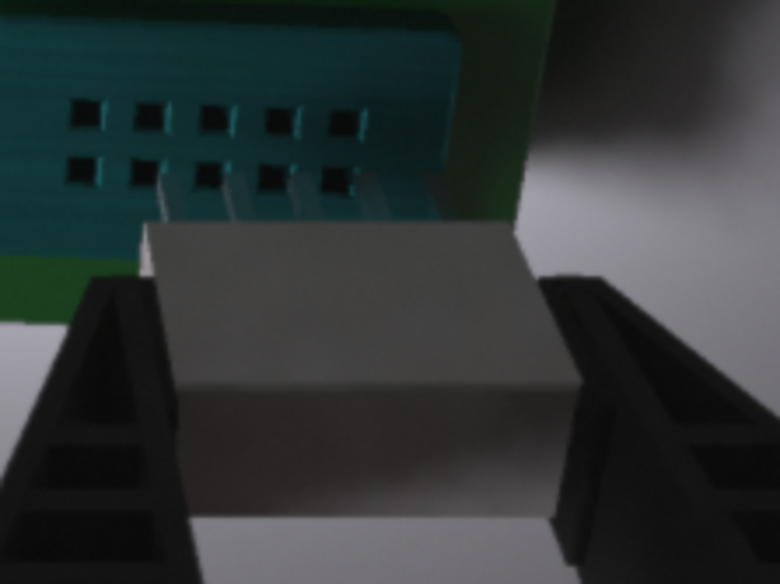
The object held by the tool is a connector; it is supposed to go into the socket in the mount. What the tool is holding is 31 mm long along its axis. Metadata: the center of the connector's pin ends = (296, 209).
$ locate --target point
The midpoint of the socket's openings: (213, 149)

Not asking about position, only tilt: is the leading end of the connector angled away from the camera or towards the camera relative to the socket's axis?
Towards

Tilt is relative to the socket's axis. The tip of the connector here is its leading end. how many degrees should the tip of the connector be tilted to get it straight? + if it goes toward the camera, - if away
-3°

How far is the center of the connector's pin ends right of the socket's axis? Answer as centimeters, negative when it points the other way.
0.53

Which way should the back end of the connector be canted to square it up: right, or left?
It should be canted left.

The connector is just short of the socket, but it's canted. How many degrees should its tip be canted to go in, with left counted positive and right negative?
-2°

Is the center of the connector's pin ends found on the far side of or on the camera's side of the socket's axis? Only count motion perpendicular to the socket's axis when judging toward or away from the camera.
Far side

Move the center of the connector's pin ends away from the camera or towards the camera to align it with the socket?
Towards
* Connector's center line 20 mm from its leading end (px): (341, 359)
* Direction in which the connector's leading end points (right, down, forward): [0.00, -0.50, 0.87]
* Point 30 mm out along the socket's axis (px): (250, 356)
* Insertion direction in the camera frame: [0.05, -0.46, 0.89]
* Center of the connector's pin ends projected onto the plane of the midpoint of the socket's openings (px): (289, 181)
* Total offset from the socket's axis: 0.68 cm
